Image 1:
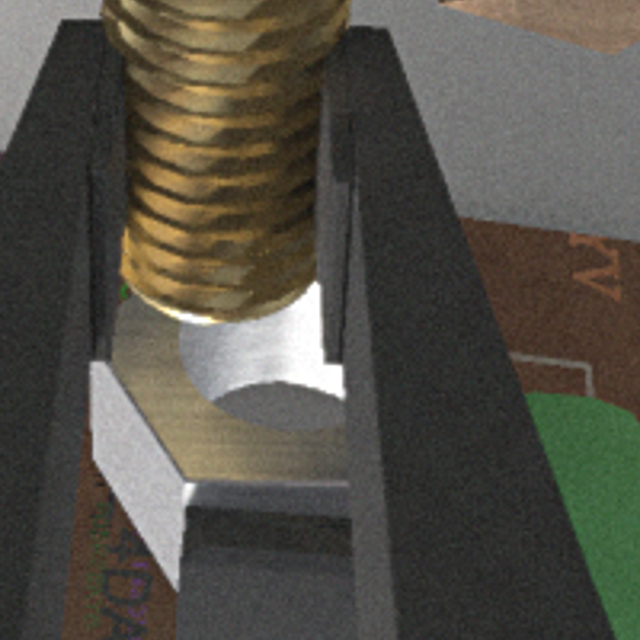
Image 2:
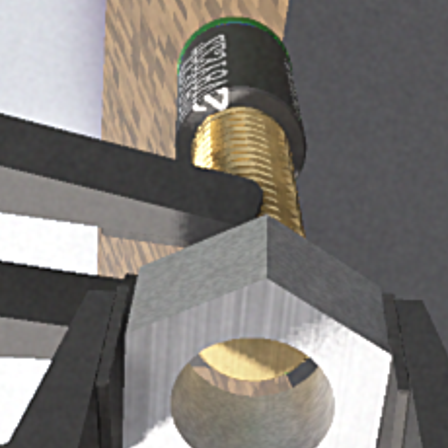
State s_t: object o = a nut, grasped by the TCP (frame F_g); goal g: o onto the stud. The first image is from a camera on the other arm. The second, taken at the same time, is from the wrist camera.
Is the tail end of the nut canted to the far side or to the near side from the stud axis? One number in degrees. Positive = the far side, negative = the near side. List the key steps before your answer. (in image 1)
Leading end at [291, 342]
10 mm back along its center line: [286, 414]
If it were straight, that would be at [286, 409]
The difference has a component of 4.9 px to the near side
At about 8.54 px/mm, that's 4.9 / 8.54 = 0.6 mm
Its tail end leans asin(0.6 / 10) = 3° that way, so its leading end points to the far side
=> -3
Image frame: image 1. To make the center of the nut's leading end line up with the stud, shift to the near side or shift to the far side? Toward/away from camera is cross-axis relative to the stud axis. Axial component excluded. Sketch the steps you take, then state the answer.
Image 1: leading end at [291, 342], stud at [220, 242]
Image 2: leading end at [254, 334], stud at [255, 330]
Let g be the gap along the axis, d the offset away from image 1's camera, and s the offset to the right in image 1
s ≈ 6.7 mm
In image 1 it looks 8.9 mm out along the axis: 0.67 g - 0.74 d + 0.02 s = 8.9
In image 2 it looks -0.2 mm across the axis (right is positive): 0.99 d + 0.13 s = -0.2
Solving: g = 11.9 mm, d = -1.1 mm
=> far side
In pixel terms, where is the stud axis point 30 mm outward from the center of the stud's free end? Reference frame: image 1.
[215, 448]
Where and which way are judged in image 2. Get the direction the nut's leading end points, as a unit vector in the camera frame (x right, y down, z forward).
[0.00, -0.54, 0.84]
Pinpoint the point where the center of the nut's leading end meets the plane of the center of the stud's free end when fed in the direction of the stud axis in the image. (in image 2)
[251, 291]
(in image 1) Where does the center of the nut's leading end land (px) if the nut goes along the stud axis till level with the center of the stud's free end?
[296, 255]
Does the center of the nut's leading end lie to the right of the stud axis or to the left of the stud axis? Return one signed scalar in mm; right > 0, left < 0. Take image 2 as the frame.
-0.2
